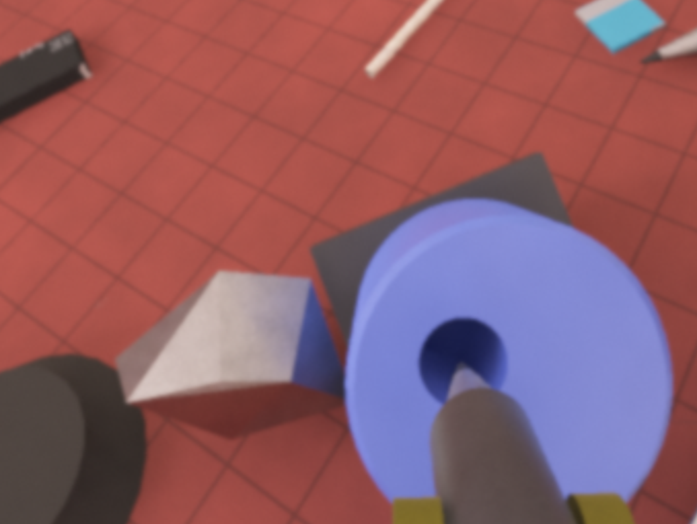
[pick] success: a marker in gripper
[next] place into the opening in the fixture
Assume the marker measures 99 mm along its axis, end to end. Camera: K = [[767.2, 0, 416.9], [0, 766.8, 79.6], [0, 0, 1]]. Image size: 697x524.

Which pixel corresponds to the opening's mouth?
[463, 363]
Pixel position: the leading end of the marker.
[461, 367]
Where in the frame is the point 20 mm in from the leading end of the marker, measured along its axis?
[475, 416]
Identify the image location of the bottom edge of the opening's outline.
[463, 409]
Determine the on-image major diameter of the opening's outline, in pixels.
93
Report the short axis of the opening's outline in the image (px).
89
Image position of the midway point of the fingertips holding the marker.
[501, 509]
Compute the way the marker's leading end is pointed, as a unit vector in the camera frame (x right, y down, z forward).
[-0.04, 0.03, 1.00]
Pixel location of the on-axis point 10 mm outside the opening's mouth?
[469, 378]
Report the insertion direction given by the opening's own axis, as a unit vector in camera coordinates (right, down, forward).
[-0.04, 0.10, 0.99]
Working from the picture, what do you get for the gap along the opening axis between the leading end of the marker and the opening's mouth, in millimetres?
20.6
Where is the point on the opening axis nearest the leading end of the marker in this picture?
[476, 397]
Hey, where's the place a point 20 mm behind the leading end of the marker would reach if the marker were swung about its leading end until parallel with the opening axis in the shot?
[476, 407]
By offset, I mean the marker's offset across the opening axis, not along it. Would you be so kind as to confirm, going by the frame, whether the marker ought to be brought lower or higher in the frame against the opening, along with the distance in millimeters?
Lower, 4.8 mm
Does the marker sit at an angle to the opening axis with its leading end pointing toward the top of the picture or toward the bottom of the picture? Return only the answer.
up
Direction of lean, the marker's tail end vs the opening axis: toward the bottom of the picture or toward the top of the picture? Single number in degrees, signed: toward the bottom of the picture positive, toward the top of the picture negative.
4
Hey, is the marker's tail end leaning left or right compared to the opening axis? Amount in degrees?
0°
